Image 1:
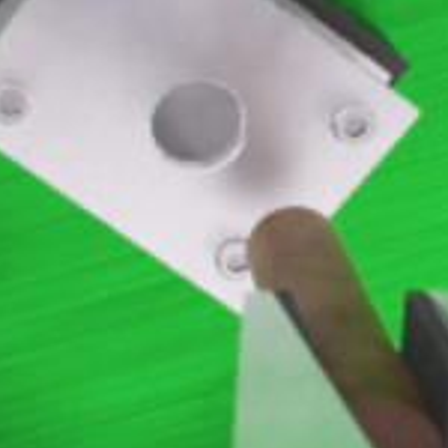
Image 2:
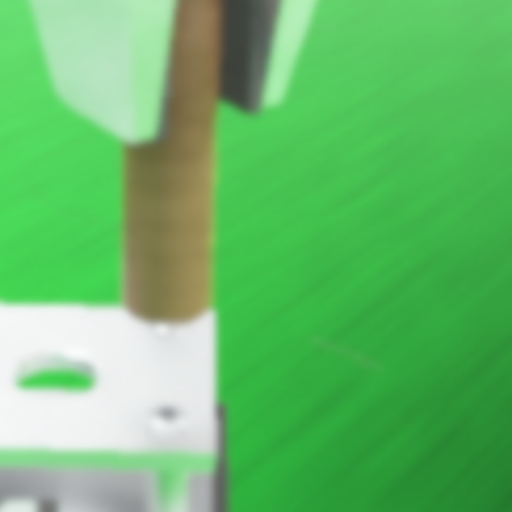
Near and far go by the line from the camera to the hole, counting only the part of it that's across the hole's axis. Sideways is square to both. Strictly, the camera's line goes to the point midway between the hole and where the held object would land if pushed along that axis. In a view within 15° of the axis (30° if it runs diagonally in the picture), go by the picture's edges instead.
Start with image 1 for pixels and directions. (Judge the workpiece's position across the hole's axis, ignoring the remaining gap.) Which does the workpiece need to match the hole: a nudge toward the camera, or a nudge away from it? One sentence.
It needs a nudge toward the camera.
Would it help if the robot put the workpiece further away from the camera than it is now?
No
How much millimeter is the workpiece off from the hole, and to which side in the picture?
4.9 mm to the right
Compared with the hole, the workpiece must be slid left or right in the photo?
Left
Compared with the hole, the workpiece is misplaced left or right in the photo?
Right
